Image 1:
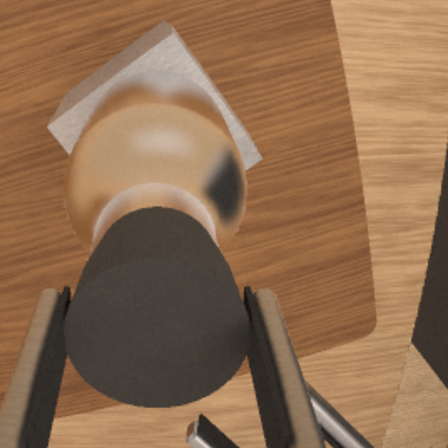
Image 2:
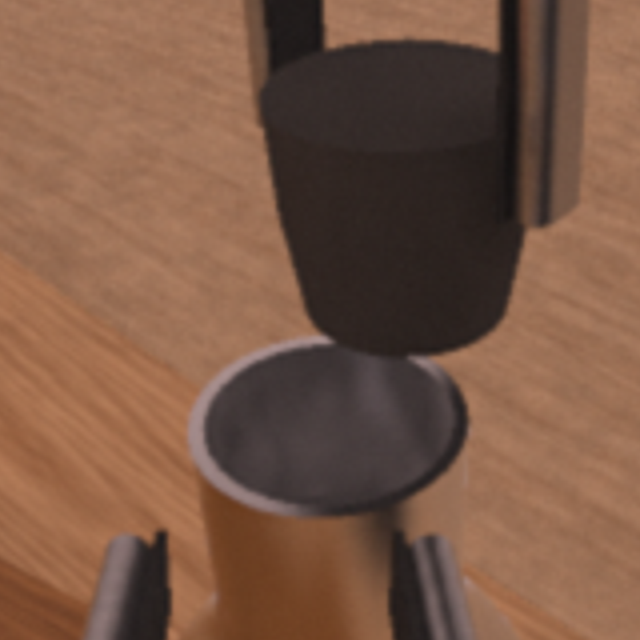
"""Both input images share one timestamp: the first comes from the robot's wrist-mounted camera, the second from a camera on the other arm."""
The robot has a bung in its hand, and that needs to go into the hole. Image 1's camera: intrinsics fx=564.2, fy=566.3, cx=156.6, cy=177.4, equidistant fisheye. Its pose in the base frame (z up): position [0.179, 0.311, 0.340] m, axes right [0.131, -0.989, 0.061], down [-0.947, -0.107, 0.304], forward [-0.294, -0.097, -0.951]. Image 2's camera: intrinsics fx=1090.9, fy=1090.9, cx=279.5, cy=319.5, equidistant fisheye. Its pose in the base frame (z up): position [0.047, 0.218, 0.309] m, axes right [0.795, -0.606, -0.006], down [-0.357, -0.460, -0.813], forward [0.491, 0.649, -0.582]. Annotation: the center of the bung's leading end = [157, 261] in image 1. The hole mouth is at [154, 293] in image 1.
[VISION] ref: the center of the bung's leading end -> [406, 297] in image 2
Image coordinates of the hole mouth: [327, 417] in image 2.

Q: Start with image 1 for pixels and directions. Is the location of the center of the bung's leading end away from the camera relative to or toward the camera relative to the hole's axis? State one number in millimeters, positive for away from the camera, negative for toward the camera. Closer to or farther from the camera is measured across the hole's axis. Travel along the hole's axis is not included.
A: -14.5

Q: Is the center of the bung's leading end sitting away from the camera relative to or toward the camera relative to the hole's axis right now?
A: Toward

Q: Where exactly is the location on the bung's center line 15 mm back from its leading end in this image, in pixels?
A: [157, 299]

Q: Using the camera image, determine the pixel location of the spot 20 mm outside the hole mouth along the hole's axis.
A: [154, 342]

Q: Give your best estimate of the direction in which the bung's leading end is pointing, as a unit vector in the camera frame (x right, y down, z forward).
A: [0.00, -0.35, 0.94]

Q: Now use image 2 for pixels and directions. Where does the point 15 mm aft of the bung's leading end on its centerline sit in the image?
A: [404, 191]

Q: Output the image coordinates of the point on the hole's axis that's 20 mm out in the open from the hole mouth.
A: [318, 281]

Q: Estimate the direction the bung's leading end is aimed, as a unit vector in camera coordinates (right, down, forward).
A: [0.08, 0.82, 0.57]

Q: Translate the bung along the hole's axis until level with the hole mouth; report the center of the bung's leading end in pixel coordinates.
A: [407, 363]

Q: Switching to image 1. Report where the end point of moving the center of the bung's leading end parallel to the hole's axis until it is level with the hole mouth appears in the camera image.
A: [157, 239]
